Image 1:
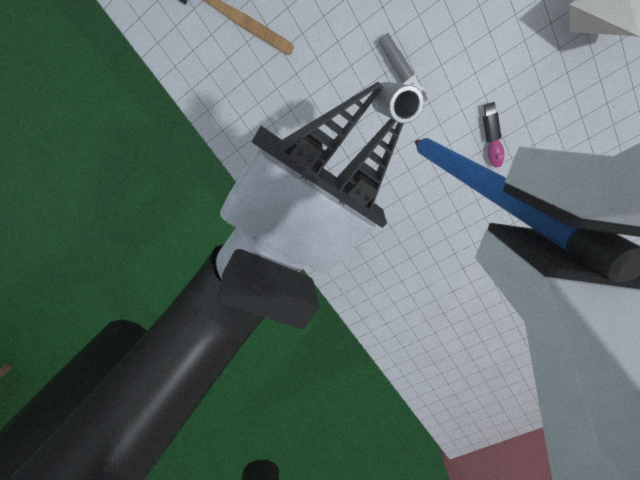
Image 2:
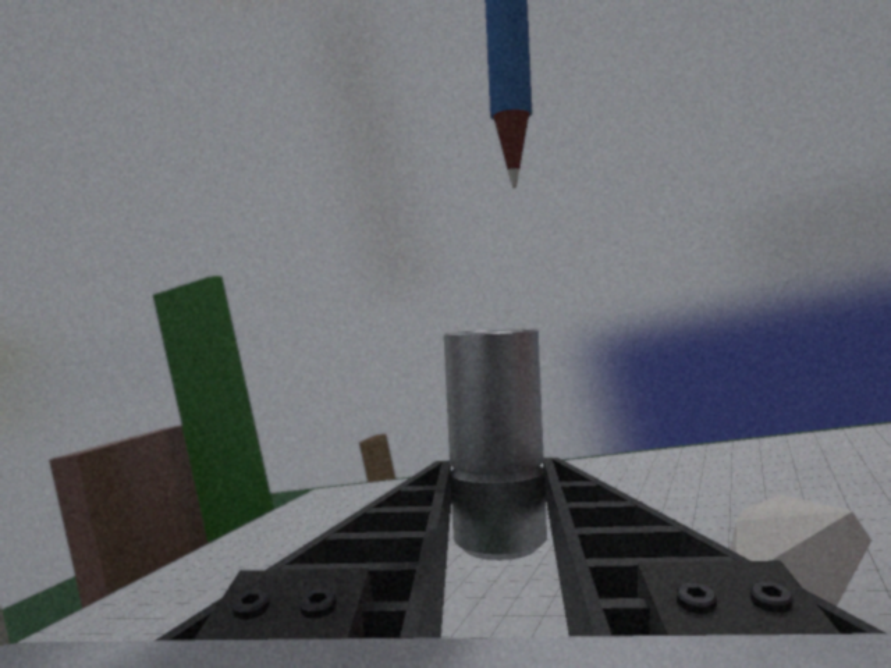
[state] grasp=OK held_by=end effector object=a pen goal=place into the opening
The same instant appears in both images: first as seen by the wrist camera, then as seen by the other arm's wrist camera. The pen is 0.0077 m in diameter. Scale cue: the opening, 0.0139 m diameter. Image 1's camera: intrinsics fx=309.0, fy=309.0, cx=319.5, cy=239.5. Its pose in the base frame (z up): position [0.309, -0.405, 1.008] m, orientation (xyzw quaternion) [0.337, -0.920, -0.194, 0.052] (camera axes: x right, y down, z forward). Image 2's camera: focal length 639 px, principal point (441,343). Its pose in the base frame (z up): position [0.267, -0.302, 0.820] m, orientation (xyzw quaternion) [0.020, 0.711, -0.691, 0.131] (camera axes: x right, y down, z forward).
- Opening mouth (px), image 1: (406,104)
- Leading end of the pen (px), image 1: (414,140)
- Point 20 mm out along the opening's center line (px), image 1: (420,109)
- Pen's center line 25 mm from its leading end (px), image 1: (435,152)
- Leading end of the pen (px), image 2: (514,188)
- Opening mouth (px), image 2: (490,330)
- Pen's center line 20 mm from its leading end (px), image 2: (509,77)
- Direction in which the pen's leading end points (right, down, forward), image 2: [0.05, 1.00, 0.04]
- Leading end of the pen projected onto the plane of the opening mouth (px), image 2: (520,331)
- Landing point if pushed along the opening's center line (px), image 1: (398,131)
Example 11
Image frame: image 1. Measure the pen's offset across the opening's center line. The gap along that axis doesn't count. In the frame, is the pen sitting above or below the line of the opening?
Below
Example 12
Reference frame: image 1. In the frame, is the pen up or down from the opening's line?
It's down from the line in the frame.
